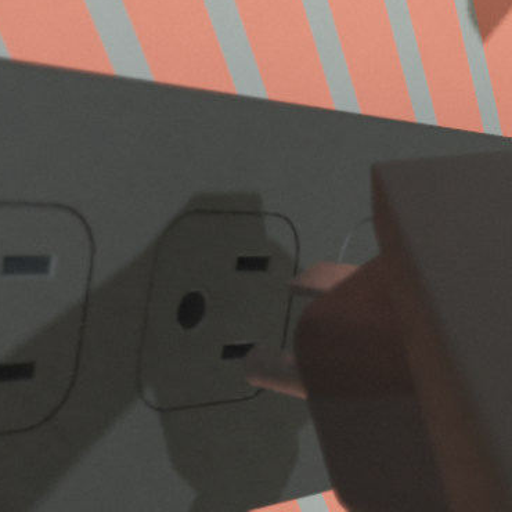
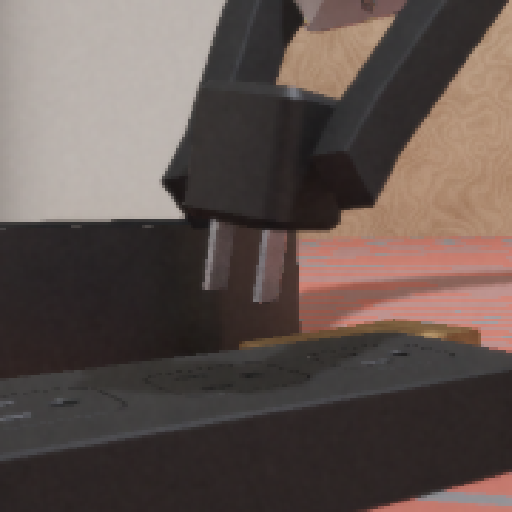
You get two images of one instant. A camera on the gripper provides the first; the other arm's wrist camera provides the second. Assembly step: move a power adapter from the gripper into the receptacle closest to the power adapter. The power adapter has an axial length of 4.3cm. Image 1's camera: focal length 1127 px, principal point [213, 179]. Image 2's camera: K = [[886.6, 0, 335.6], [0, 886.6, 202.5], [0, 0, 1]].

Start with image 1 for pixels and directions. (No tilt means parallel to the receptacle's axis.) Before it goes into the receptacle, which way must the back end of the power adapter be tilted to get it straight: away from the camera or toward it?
The back end must be tilted 7.8° away from the camera.

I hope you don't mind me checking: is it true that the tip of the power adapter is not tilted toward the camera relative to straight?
Yes

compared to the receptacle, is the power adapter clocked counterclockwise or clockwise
counterclockwise

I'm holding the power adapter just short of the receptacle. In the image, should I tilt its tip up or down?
Up

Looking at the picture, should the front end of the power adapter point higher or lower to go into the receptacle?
higher

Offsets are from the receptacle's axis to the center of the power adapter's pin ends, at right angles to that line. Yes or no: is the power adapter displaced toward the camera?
Yes

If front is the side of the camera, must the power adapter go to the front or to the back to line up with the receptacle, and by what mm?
To the back, 6.3 mm.
